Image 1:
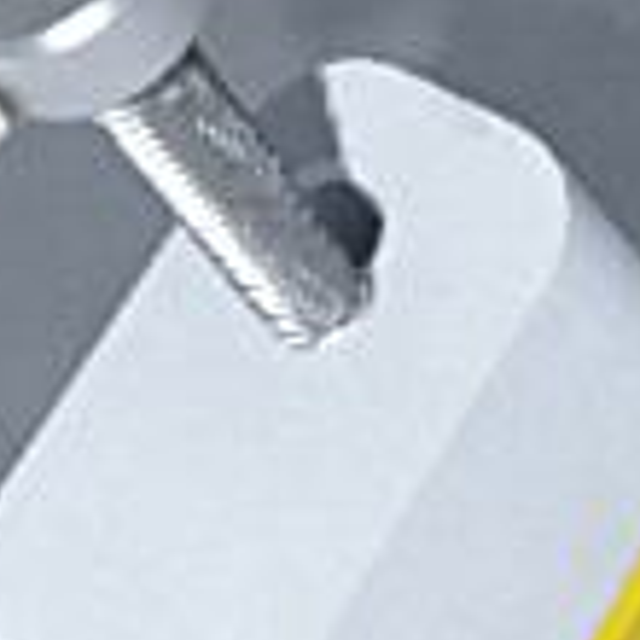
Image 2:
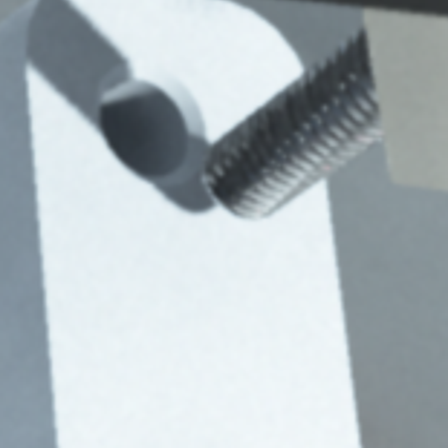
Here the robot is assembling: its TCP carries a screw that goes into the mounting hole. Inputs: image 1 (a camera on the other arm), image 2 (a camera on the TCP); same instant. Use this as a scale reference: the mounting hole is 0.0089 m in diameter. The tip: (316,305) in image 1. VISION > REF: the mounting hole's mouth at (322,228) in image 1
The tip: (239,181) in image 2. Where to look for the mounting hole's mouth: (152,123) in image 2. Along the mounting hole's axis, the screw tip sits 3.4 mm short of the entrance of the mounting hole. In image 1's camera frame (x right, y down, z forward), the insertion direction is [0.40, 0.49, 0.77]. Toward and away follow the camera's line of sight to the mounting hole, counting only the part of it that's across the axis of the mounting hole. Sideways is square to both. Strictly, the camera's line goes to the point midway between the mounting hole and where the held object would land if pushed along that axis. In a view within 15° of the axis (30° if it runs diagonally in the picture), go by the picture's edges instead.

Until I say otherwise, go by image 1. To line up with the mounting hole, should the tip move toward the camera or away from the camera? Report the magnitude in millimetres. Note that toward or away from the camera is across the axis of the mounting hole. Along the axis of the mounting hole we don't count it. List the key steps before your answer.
Image 1: tip at (316,305), mounting hole at (322,228)
Image 2: tip at (239,181), mounting hole at (152,123)
Let g be the gap along the axis, d the offset away from image 1's camera, and s the offset downward in image 1
s ≈ 4.4 mm
In image 1 it looks -3.4 mm out along the axis: 0.6 g + 0.8 d - 0.01 s = -3.4
In image 2 it looks 3.7 mm out along the axis: 0.65 g - 0.56 d - 0.51 s = 3.7
Solving: g = 3.4 mm, d = -6.7 mm
Final answer: Away, 6.7 mm
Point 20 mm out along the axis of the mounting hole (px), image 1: (193,108)
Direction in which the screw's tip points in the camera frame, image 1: [0.35, 0.60, 0.71]
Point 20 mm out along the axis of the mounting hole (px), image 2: (306,37)
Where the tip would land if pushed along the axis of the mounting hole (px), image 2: (215,192)
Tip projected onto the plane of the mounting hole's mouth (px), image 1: (337,323)
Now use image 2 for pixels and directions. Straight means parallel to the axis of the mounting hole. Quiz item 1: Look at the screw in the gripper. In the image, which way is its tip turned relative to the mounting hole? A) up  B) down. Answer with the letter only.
B
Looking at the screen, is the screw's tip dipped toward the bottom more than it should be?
Yes
